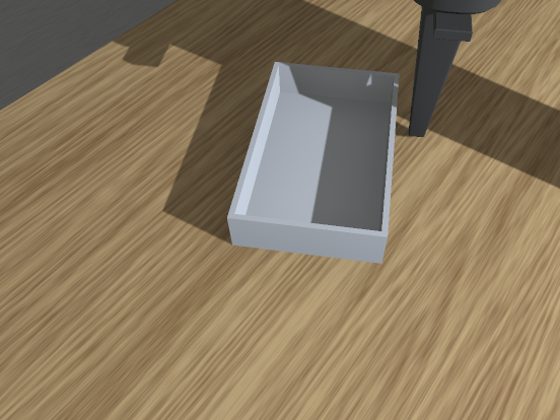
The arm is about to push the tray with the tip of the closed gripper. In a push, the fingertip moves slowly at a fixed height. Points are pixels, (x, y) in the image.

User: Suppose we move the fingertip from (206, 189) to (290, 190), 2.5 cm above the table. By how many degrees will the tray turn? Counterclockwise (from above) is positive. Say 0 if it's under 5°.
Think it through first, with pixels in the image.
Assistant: In the image, it goes mostly right.
The center of mass is at (322, 157). Projected to the push's height, it's at (323, 142).
The push's line passes below the center of mass.
Pushing right, below the center of mass, turns it counterclockwise.
Answer: 18
